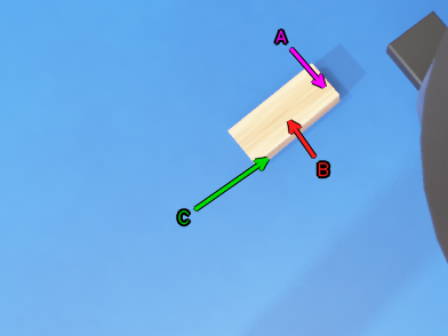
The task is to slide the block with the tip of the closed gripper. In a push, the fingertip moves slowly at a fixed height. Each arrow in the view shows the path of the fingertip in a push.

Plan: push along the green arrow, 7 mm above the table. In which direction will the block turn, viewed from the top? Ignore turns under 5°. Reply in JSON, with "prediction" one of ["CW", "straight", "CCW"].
{"prediction": "CCW"}
